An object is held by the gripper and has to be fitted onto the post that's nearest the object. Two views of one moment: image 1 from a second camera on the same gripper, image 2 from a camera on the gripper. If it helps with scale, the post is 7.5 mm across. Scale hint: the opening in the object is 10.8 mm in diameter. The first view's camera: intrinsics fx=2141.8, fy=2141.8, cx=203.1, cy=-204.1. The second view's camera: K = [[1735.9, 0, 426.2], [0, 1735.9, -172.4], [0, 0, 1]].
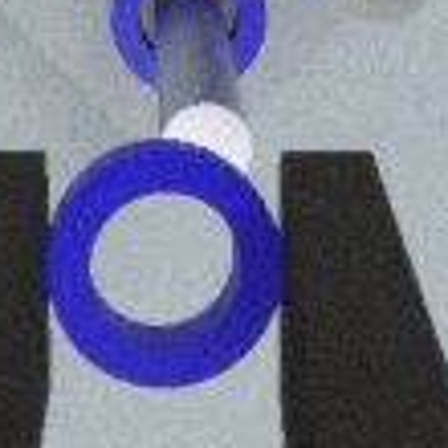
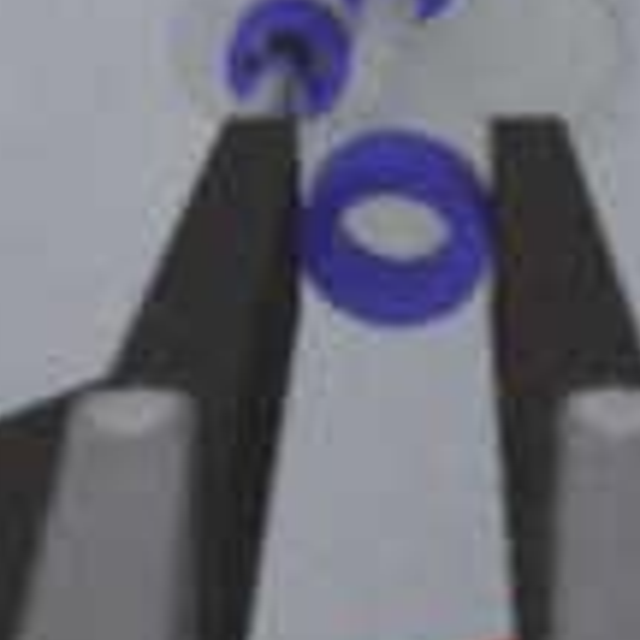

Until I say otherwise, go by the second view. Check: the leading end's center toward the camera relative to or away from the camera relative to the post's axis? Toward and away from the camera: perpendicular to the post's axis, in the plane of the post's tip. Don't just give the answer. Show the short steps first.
The second view: leading end at (398, 207), post at (368, 146)
The first view: leading end at (160, 252), post at (206, 148)
Let g be the gap along the axis, d the offset away from the second view's camera, and s the offset to the right in the second view
s ≈ 3.7 mm
In the second view it looks 5.0 mm out along the axis: 0.43 g + 0.9 d - 0.02 s = 5.0
In the first view it looks 7.0 mm out along the axis: 0.25 g - 0.94 d - 0.24 s = 7.0
Solving: g = 18.9 mm, d = -3.4 mm
Answer: Toward
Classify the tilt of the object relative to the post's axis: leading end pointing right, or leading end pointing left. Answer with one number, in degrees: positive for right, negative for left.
2
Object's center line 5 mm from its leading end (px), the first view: (164, 265)
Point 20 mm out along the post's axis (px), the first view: (215, 218)
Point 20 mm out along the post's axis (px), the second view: (354, 241)
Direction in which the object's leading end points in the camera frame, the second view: [0.08, -0.36, 0.93]
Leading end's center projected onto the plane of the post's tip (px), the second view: (407, 121)
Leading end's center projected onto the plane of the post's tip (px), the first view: (157, 182)
